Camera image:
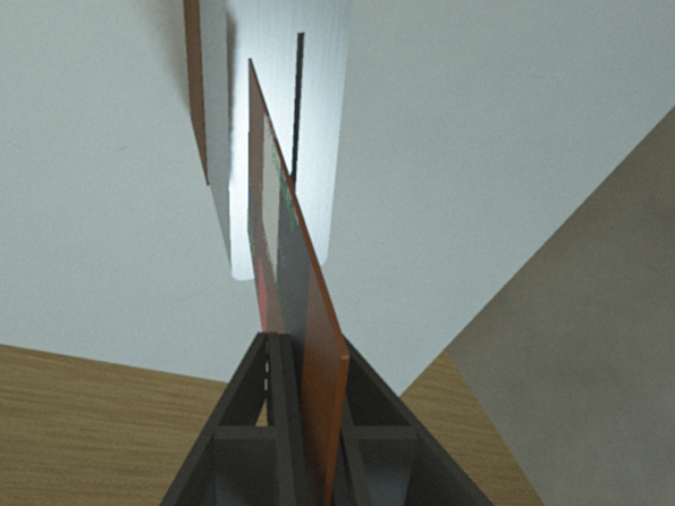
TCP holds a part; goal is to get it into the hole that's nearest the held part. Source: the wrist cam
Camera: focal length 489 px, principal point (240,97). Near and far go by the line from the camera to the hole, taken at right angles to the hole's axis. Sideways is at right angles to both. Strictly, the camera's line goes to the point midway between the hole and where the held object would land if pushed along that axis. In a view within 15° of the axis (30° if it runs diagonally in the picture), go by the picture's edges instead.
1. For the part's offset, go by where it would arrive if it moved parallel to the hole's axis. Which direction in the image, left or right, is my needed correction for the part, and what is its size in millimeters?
Right, 16.1 mm
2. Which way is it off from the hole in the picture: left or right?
Left
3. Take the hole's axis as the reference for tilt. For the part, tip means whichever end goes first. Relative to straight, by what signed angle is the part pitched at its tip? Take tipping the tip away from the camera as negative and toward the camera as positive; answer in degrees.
-6°
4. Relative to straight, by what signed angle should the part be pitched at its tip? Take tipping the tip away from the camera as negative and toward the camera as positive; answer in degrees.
+6°
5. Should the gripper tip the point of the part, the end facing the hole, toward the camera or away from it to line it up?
Toward the camera
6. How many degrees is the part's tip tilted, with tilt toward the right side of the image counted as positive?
5°
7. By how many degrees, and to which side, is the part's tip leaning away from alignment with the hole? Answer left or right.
5 degrees, right
